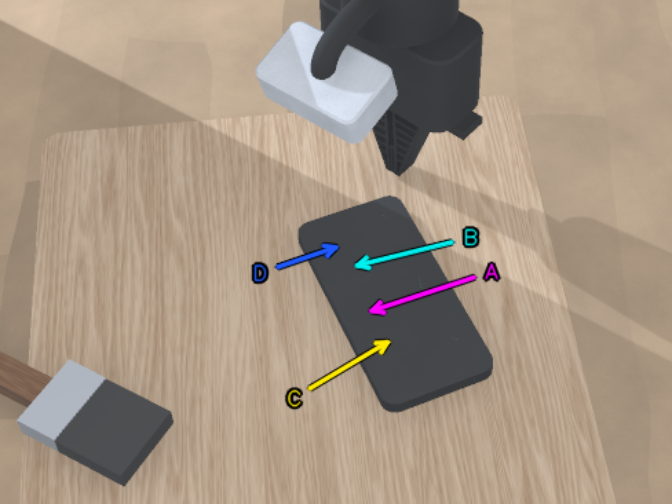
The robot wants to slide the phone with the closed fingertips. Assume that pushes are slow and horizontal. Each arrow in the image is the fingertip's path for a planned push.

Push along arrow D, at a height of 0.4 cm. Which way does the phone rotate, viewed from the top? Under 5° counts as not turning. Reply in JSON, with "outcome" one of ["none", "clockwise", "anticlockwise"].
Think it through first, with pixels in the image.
The push goes from [278, 266] to [335, 247].
In the image, it goes mostly right.
The center of mass is at [392, 298].
The push's line passes above the center of mass.
Pushing right, above the center of mass, turns it clockwise.
Answer: {"outcome": "clockwise"}
